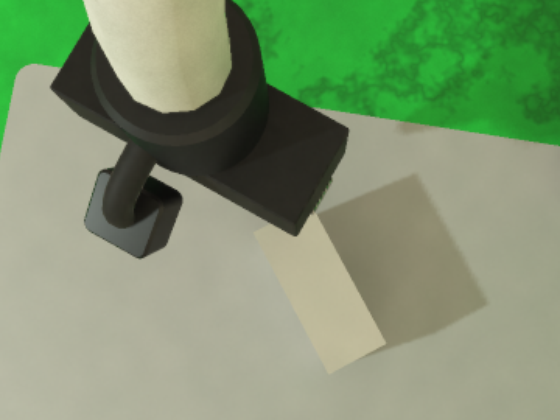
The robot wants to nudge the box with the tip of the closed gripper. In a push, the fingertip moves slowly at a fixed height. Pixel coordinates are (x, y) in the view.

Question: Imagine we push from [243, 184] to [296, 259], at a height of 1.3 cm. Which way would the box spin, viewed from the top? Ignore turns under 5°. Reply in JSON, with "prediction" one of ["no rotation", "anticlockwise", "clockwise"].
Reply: {"prediction": "no rotation"}
